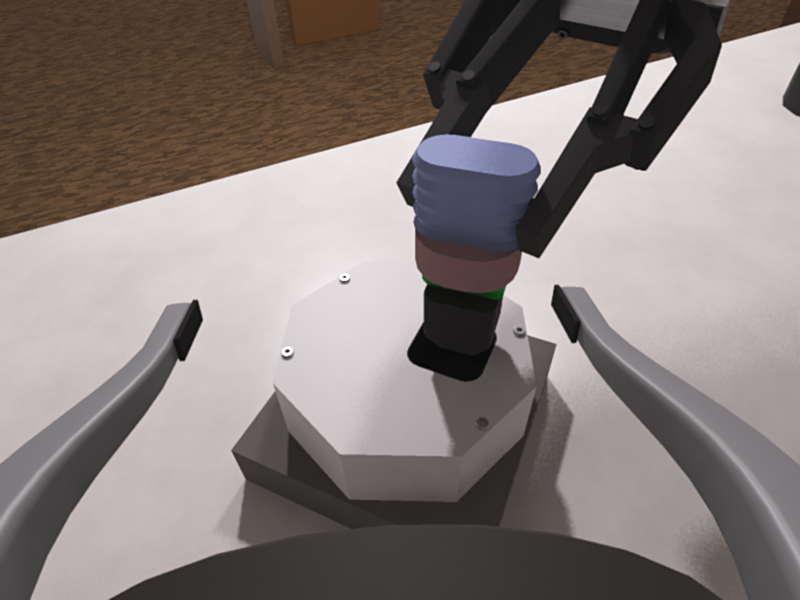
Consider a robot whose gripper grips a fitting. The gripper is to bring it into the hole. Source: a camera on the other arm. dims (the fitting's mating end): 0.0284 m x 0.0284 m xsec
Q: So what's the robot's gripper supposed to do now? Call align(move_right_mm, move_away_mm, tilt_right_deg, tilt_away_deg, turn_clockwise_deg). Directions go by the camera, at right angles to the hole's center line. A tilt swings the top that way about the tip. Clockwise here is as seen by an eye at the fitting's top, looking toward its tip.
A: align(-3.6, -2.0, 0, 0, 5)

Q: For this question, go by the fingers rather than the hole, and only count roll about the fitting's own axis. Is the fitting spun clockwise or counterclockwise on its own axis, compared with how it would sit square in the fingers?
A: Counterclockwise

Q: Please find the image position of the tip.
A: [461, 335]

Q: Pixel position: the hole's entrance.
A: [452, 344]

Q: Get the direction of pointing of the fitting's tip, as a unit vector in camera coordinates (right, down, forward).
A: [0.03, 0.70, 0.71]

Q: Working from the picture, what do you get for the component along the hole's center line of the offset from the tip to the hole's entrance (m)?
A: 0.0042

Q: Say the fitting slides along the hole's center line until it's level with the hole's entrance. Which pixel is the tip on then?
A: [461, 341]

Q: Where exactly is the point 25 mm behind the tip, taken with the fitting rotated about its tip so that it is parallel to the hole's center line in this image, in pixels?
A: [465, 294]

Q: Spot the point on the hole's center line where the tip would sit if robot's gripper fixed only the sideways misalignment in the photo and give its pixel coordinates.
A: [452, 338]
